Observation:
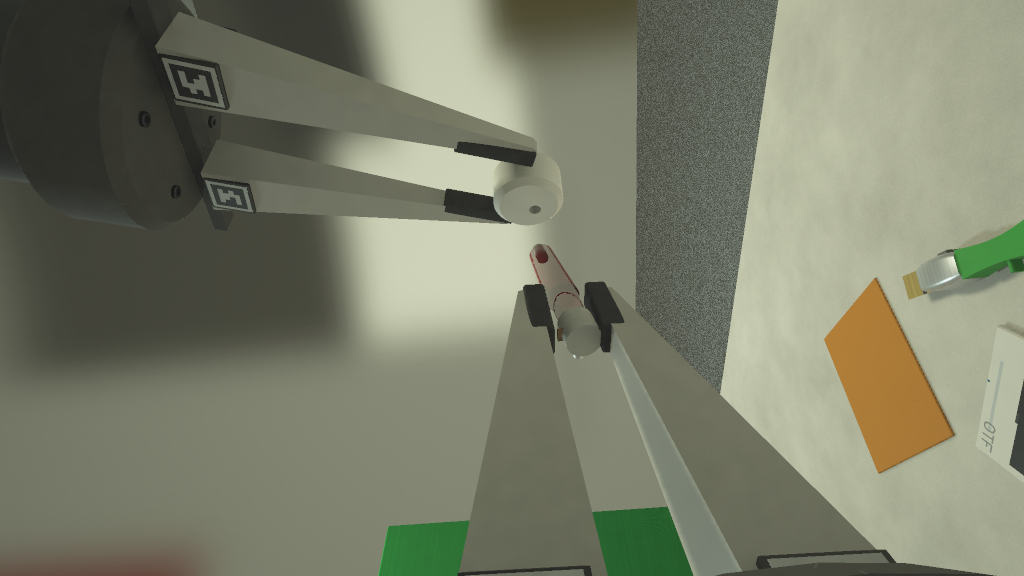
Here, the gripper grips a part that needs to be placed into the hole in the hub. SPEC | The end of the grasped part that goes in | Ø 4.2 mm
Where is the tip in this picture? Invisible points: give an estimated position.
(538, 248)

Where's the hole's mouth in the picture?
(535, 209)

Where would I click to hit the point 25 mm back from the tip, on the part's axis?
(553, 280)

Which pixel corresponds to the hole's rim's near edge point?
(534, 205)

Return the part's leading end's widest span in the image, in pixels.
11 px

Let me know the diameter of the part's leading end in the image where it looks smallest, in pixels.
10 px

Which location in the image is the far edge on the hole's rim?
(535, 213)

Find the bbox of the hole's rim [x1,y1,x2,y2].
[529, 205, 541, 213]

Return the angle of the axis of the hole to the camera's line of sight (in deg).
48.3°

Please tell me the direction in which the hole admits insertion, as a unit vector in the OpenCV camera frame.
[-0.03, -0.83, 0.55]

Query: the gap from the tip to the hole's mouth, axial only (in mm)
22 mm

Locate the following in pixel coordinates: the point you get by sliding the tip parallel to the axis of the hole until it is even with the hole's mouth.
(534, 204)

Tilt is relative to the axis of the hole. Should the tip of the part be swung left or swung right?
It should be swung right.

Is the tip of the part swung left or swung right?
It's swung left.

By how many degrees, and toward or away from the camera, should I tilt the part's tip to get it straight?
26.4 degrees, toward the camera.

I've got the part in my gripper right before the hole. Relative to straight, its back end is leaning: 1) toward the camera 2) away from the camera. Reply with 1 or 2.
1

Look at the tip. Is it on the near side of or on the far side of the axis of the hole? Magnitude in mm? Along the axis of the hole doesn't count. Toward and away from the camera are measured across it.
Near side, 3 mm
